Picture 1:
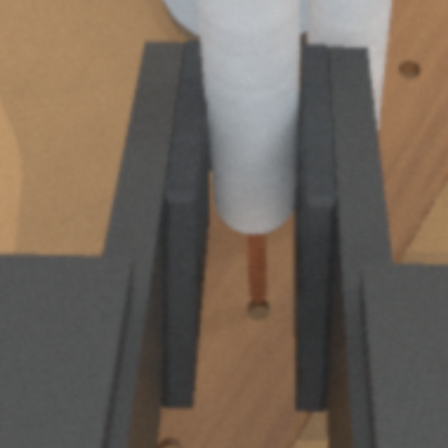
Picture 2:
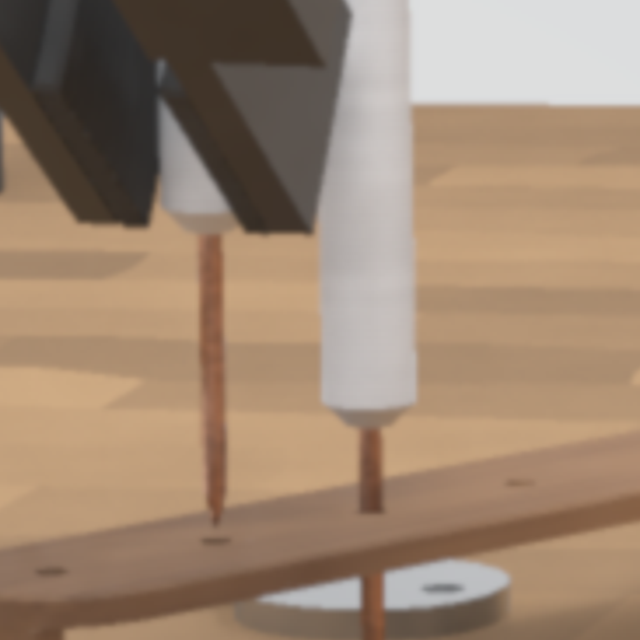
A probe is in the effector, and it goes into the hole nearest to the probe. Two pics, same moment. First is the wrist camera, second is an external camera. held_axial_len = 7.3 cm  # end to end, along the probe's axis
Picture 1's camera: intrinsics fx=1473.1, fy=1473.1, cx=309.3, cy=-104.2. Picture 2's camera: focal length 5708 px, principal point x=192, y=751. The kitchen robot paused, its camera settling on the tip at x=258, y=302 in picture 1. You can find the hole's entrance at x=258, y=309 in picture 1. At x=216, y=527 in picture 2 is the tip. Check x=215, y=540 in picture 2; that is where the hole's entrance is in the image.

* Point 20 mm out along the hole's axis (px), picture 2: x=209, y=295
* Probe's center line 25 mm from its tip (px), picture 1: x=255, y=200
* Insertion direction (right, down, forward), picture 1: [-0.01, 0.60, 0.80]
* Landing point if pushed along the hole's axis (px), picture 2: x=216, y=540
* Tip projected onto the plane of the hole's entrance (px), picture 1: x=258, y=306
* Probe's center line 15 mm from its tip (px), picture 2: x=212, y=343
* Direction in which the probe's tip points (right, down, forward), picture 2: [0.02, 0.98, 0.22]

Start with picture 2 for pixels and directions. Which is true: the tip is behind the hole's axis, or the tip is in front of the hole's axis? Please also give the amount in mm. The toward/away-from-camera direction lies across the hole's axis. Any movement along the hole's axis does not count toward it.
0.3 mm behind
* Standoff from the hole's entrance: 1.1 mm
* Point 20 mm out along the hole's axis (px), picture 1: x=255, y=231

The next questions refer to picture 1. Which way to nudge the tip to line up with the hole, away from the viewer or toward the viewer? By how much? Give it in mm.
0.3 mm toward

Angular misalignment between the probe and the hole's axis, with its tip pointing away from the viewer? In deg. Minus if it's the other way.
0
